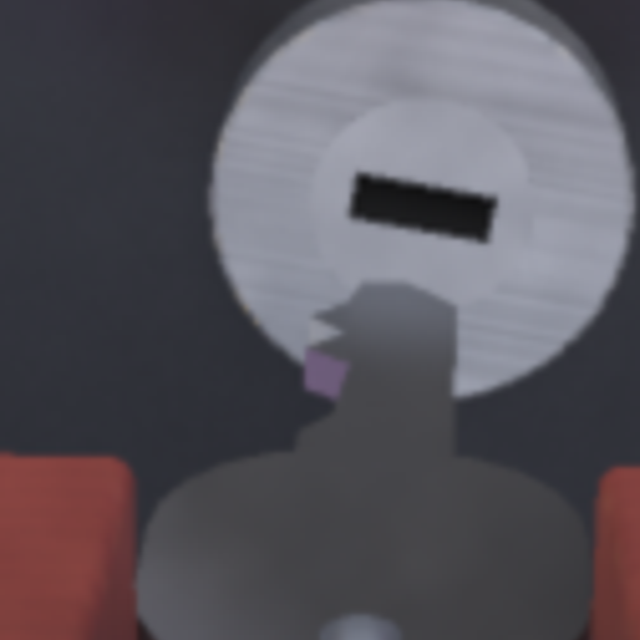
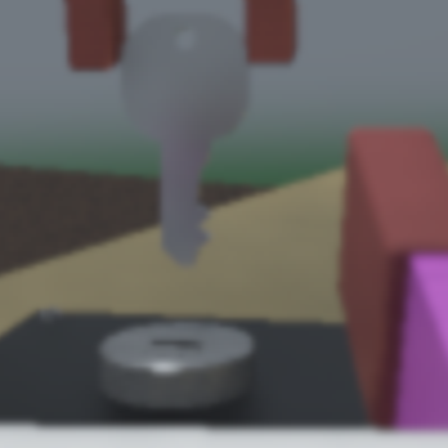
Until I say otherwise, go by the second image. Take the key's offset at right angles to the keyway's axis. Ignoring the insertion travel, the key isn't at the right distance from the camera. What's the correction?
Bring it closer to the camera.

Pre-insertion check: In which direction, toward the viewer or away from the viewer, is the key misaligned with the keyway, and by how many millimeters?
Away from the viewer, 1 mm

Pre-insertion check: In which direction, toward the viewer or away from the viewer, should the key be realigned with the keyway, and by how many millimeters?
Toward the viewer, 1 mm

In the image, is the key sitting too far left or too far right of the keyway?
Right

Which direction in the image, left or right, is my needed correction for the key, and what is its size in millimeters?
Left, 3 mm

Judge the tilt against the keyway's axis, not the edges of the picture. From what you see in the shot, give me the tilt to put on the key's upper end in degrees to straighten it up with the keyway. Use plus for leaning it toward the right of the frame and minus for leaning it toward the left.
-2°

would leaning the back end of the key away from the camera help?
no

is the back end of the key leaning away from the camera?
yes
